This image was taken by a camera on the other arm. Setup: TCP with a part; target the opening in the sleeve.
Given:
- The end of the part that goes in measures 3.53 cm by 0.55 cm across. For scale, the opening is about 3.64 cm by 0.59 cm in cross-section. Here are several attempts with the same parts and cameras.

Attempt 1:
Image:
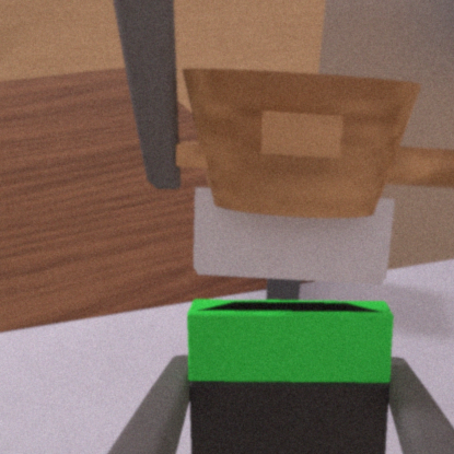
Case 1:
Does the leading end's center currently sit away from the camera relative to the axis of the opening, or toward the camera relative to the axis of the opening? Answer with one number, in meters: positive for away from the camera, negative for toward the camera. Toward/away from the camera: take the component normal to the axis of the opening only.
-0.0041
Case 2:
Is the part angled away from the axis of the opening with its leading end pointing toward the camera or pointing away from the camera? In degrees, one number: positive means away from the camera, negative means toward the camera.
0
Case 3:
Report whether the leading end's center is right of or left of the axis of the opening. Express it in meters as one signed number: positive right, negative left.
-0.0002
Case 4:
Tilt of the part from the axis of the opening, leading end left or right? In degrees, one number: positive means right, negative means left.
-3

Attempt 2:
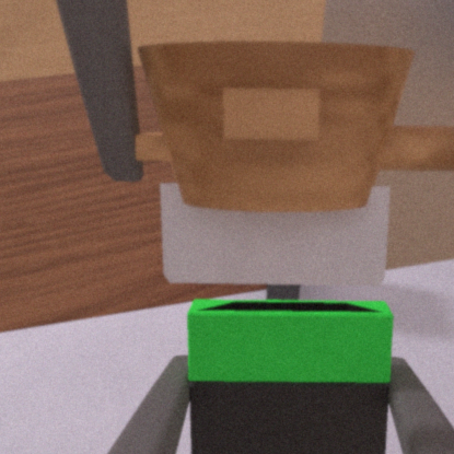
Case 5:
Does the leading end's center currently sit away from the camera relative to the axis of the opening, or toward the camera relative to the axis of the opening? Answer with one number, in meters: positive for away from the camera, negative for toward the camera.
-0.0175
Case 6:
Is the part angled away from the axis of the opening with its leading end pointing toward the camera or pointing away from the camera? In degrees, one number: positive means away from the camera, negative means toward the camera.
0
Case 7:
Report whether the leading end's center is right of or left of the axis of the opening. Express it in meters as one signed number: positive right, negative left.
-0.0028
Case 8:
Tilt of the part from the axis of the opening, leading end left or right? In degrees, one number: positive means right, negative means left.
0

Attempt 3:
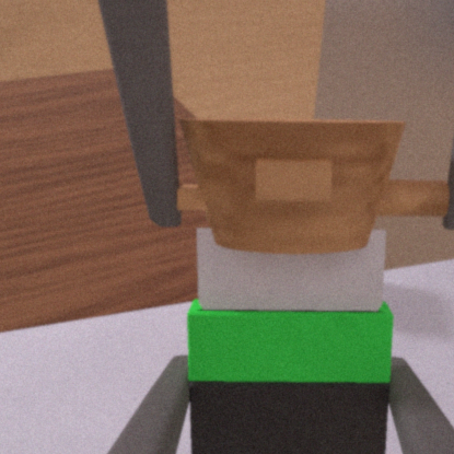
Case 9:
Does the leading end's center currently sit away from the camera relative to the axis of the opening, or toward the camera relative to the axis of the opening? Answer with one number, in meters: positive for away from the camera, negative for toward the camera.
0.0000
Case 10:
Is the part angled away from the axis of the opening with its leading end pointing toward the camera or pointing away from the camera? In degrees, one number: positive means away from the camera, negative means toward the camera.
0
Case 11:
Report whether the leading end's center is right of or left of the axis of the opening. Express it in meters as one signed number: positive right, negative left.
0.0000
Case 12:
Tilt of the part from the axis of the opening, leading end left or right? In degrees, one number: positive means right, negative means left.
0

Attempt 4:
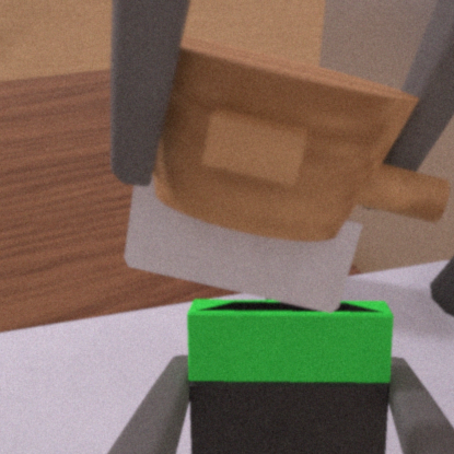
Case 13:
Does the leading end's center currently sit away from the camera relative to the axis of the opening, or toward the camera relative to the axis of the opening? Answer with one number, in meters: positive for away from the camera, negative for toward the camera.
-0.0164
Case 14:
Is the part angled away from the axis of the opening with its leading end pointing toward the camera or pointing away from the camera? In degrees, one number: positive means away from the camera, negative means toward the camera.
9
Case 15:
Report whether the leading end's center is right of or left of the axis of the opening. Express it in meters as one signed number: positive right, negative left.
-0.0103
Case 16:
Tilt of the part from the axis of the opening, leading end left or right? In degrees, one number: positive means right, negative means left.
-12

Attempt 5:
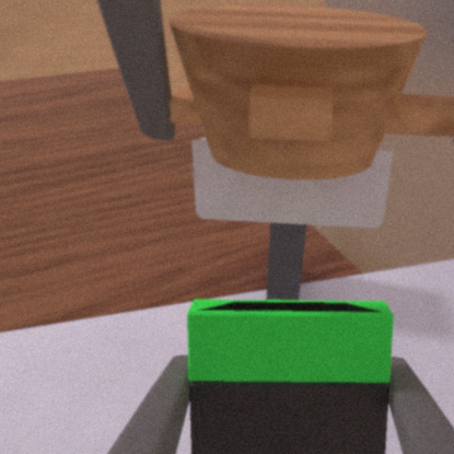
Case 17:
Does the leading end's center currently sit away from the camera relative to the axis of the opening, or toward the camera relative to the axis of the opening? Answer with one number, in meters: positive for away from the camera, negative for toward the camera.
0.0023
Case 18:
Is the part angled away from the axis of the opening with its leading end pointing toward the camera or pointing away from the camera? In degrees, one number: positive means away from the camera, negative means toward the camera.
20
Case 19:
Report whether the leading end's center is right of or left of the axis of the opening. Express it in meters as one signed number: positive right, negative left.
-0.0004
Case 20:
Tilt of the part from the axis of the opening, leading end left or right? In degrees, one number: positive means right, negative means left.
-1

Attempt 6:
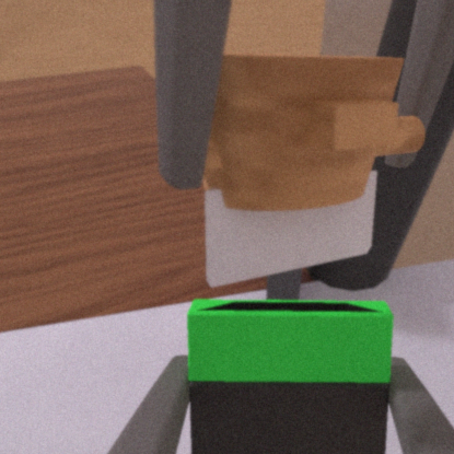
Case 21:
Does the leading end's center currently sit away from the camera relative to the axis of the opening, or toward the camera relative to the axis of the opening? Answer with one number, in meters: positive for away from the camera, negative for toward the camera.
-0.0081
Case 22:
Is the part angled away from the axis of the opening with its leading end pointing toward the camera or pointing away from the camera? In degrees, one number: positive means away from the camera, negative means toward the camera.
5
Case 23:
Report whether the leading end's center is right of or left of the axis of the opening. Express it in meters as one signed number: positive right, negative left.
-0.0007
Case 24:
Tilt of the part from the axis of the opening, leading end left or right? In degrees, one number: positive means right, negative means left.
-1
